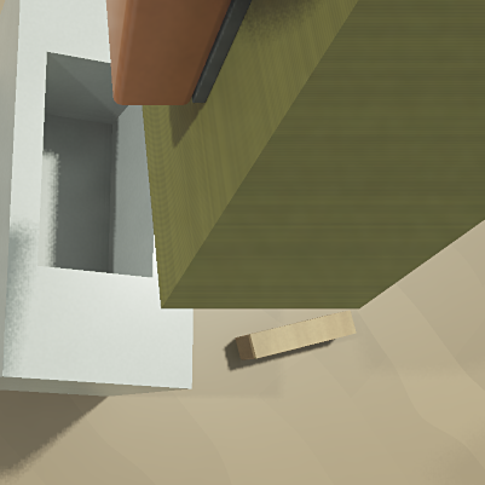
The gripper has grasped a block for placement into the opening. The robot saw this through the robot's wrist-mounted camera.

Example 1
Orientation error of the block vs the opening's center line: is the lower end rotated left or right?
right
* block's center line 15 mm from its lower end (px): [284, 74]
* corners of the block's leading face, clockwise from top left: [138, 32], [294, 32], [349, 306], [164, 306]
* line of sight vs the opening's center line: 31 deg
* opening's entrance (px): [99, 164]
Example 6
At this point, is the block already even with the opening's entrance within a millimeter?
no
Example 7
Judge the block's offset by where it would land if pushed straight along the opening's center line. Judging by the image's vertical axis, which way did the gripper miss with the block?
Down
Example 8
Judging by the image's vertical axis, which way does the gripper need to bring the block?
Up
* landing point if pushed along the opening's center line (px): [106, 248]
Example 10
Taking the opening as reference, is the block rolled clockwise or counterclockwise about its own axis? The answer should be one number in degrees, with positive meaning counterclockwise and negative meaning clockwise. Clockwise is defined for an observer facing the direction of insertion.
1
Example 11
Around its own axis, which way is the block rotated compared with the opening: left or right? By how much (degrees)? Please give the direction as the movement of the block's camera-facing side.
1 deg right
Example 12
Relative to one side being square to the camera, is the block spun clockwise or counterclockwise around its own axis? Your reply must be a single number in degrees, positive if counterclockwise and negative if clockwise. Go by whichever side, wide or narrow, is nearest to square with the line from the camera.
32
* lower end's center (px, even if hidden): [235, 158]
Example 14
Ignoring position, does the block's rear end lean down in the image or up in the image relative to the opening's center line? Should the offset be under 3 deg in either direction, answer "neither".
up
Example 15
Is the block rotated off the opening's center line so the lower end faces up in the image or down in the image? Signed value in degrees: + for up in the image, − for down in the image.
-13
